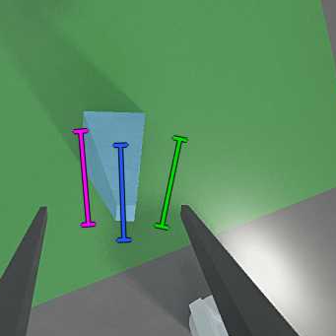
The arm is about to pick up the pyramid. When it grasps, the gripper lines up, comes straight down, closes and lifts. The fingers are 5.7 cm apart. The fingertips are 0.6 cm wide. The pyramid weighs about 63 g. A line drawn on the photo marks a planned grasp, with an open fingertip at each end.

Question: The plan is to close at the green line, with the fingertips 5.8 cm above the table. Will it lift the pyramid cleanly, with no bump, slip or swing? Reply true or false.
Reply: false
